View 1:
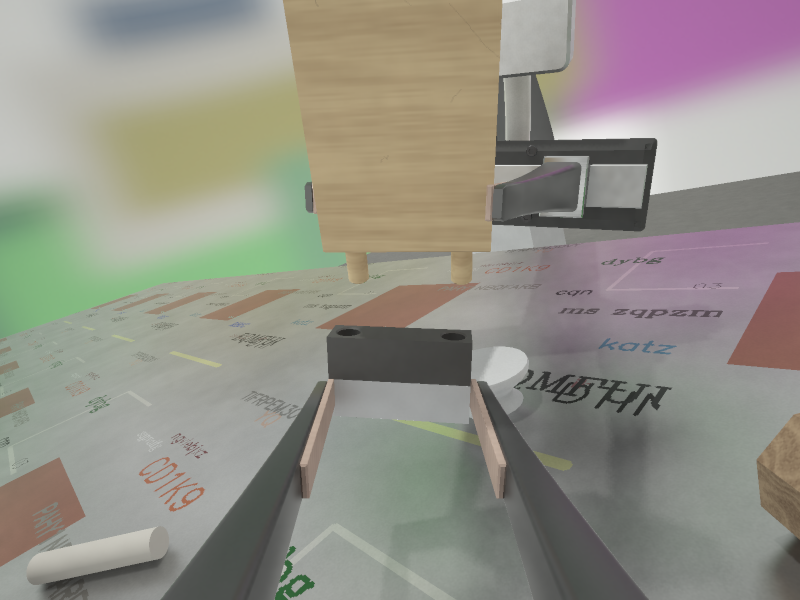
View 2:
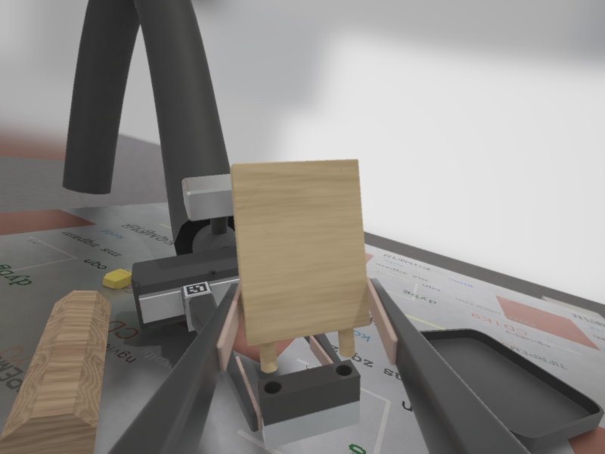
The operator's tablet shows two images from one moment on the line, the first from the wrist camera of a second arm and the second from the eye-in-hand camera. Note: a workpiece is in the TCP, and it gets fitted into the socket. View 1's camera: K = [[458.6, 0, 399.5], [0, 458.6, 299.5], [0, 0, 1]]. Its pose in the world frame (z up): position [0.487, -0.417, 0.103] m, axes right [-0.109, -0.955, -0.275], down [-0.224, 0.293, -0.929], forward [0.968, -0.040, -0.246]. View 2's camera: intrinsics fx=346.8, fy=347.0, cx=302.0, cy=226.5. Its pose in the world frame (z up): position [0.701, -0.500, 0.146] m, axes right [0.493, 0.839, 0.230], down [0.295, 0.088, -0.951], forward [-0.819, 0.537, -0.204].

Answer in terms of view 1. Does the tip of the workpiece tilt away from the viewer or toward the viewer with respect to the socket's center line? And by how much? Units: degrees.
Away, 15°
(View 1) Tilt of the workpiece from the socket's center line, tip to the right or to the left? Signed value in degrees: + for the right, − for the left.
3
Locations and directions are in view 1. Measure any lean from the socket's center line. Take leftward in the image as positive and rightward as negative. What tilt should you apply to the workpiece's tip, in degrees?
3°
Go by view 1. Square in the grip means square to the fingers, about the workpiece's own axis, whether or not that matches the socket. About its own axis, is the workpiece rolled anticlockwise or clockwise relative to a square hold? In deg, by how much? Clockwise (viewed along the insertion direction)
Anticlockwise, 15°
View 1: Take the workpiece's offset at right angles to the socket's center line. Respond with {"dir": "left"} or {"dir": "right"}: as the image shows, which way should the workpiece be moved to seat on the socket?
{"dir": "left"}
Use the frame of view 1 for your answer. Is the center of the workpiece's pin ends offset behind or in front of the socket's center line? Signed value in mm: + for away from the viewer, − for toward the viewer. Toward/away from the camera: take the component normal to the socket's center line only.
7
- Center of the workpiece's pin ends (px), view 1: (409, 280)
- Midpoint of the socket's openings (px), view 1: (400, 333)
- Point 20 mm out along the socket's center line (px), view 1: (400, 262)
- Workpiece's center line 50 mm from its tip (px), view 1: (398, 88)
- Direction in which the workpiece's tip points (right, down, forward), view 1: [0.06, 0.85, 0.52]
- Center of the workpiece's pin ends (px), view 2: (309, 362)
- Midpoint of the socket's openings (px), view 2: (309, 377)
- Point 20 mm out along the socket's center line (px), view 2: (307, 333)
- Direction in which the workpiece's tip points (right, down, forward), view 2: [0.08, 1.00, 0.04]
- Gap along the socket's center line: 13 mm
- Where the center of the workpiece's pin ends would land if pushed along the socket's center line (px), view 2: (310, 392)
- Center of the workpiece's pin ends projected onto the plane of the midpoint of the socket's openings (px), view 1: (409, 325)
